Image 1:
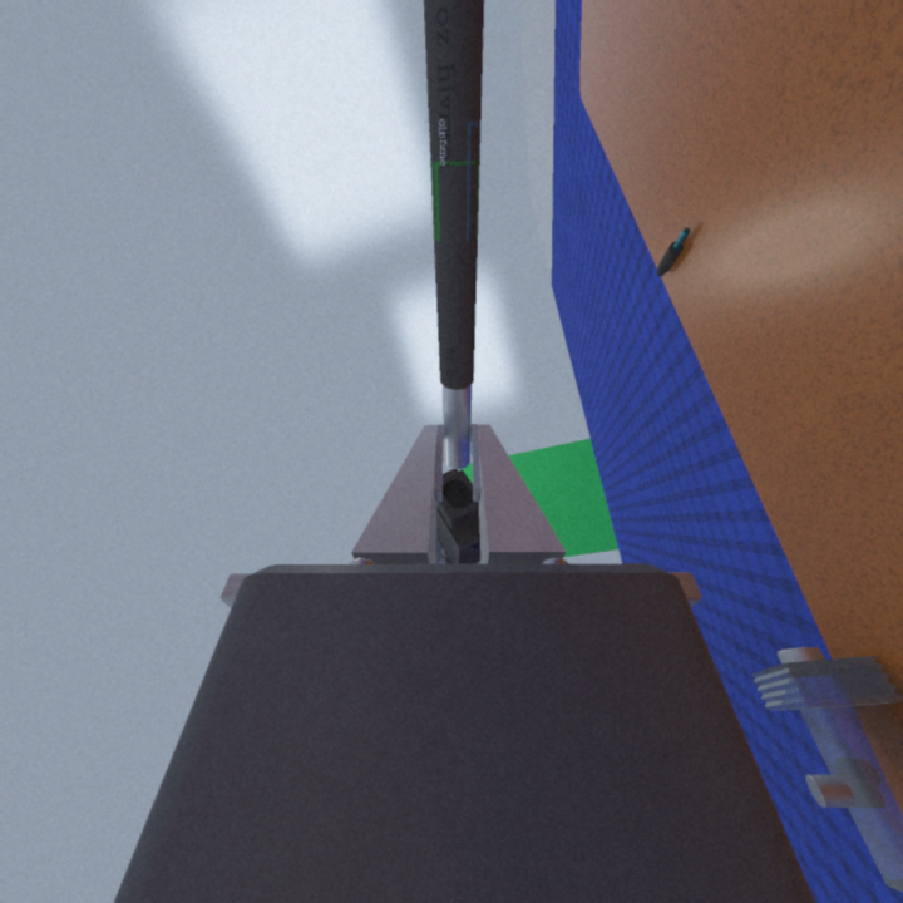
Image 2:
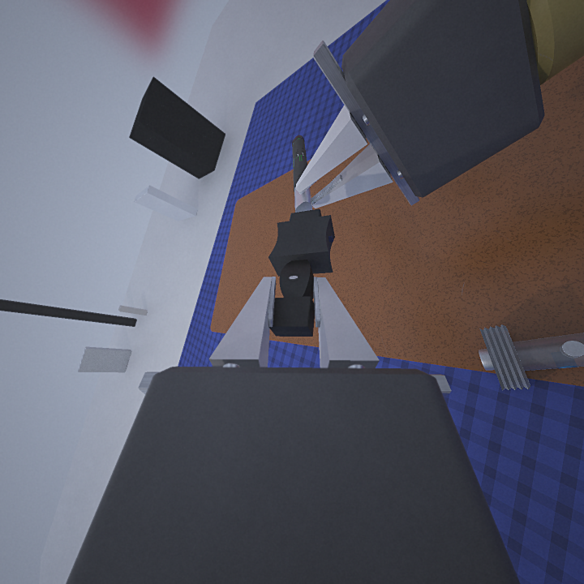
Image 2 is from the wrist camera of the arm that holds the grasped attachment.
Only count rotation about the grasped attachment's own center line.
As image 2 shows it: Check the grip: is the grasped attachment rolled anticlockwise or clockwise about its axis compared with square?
anticlockwise

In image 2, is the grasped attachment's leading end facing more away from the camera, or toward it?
away

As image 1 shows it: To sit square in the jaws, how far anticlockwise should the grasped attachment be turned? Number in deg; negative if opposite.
16.0
